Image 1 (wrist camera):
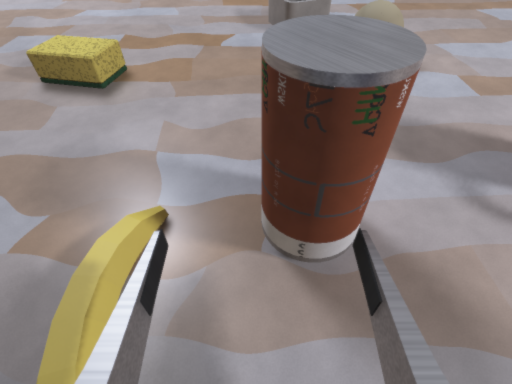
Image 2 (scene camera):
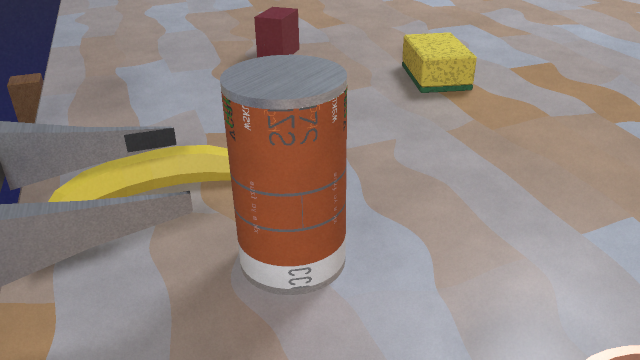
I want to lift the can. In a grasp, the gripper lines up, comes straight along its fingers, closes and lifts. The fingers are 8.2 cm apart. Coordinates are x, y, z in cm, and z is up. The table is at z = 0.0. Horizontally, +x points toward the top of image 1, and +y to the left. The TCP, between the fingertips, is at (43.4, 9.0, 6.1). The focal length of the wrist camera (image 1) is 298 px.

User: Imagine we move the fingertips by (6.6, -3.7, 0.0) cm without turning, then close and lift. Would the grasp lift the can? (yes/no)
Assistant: yes

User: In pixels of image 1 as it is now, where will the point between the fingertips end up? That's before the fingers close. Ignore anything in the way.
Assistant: (322, 144)

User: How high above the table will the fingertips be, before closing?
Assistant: 6.1 cm

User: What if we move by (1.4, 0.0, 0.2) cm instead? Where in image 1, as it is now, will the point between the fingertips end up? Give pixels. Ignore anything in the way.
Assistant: (259, 209)

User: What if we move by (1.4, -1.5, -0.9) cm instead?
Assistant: (289, 224)
